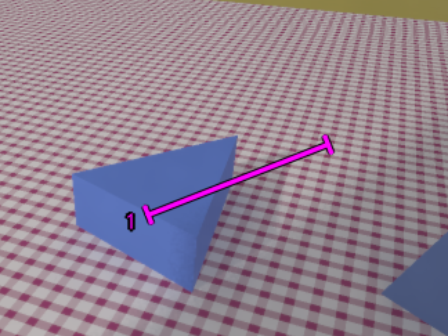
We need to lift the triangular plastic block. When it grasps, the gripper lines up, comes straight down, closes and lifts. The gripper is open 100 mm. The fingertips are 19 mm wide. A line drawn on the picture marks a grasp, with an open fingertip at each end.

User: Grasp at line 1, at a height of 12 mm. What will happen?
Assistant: A finger hits the triangular plastic block on the way in.
